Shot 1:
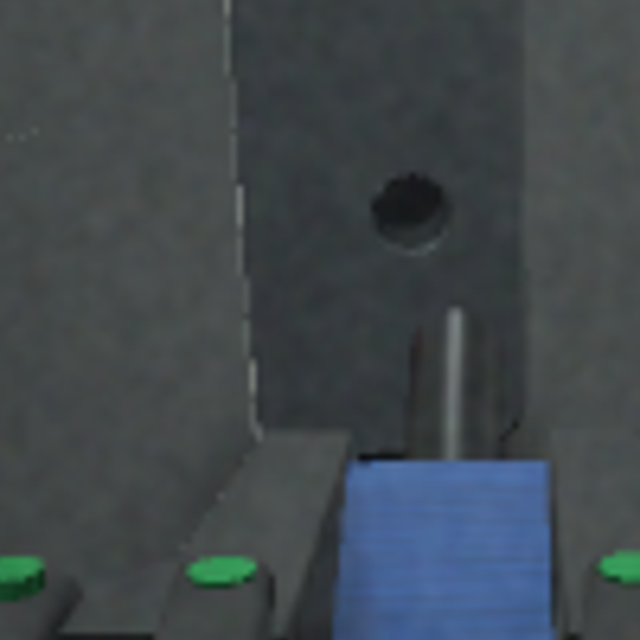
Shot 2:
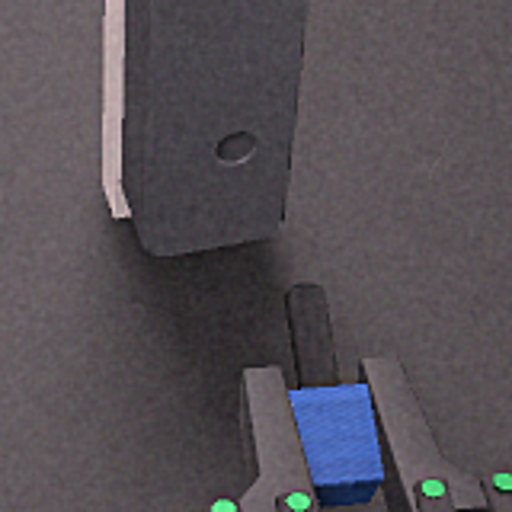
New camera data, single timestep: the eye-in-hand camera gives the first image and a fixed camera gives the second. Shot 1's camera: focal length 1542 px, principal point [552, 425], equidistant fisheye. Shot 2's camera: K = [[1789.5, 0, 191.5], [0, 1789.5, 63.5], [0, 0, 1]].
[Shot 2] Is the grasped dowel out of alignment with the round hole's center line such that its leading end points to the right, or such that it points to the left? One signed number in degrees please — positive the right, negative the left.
14

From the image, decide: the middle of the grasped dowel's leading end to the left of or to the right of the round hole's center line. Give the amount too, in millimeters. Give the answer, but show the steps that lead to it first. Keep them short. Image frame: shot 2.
Leading end at [303, 288], round hole at [236, 148]
Gap along the axis ≈ 48.3 mm
Pushed straight in, it lands at [239, 145]
Its miss has a component of 4.3 px to the right
Scale that way ≈ 4.04 px/mm
Offset = 4.3 / 4.04 = 1.1 mm
Answer: 1.1 mm right

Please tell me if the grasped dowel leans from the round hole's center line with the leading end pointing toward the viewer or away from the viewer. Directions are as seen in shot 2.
toward
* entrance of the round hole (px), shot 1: [411, 214]
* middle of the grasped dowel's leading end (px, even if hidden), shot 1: [456, 338]
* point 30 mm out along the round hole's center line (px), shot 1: [432, 288]
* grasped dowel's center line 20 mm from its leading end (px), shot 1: [452, 474]
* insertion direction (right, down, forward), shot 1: [-0.17, -0.41, 0.90]
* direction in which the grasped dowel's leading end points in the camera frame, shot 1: [-0.02, -0.69, 0.72]
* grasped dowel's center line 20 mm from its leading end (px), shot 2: [317, 371]
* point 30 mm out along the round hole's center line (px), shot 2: [274, 234]
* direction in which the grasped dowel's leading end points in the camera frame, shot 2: [-0.12, -0.87, 0.48]
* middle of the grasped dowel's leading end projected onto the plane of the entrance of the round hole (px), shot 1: [418, 209]

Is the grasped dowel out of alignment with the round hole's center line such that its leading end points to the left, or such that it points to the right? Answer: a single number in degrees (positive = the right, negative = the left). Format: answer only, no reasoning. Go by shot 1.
12

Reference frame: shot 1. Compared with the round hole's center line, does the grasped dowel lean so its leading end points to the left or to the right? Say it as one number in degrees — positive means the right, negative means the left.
12
